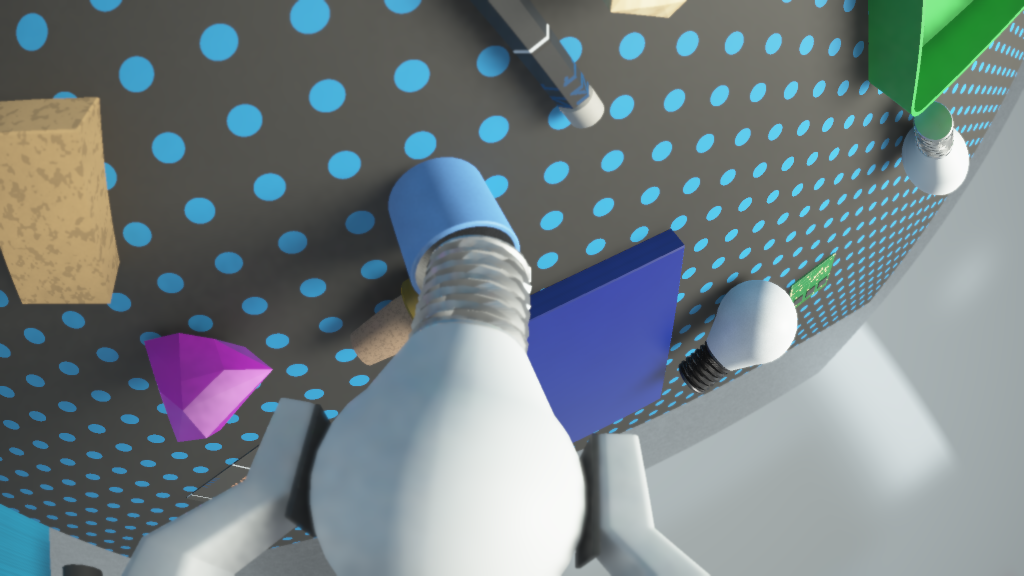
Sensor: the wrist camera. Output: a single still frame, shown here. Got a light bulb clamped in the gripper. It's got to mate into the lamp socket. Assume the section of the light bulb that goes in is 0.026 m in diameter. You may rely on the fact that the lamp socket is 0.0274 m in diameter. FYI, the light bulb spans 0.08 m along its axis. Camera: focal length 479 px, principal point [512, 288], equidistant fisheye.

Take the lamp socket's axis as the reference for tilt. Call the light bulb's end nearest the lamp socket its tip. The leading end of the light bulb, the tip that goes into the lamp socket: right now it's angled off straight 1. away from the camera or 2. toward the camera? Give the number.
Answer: 1
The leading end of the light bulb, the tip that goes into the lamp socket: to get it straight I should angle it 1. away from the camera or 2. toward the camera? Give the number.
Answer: 2
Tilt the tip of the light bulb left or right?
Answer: Left
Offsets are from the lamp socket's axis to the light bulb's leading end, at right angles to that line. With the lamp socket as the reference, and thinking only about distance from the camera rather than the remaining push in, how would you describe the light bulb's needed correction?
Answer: Further from the camera
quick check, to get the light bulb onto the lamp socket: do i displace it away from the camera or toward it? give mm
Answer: away from the camera, 3.9 mm
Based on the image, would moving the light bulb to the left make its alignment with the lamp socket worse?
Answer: No
